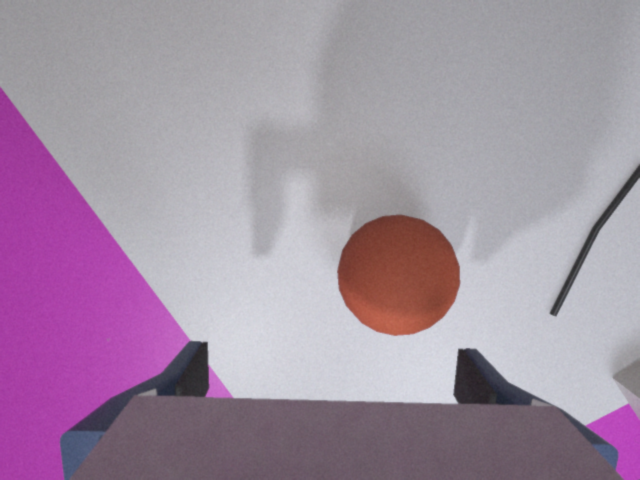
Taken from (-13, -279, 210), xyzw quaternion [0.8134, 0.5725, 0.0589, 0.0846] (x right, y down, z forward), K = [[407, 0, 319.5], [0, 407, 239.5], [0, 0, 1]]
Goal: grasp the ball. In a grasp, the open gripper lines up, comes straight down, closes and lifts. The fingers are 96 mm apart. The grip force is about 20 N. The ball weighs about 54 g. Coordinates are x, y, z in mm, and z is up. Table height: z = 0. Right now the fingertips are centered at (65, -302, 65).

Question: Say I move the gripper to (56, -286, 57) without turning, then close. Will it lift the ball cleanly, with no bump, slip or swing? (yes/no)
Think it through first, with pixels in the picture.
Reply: Open fingertips: (243, 322) and (482, 329)
Their height above the table: 57 mm
Way in: clear.
Between the pads: nothing. They close 2 mm short of it.
Answer: no
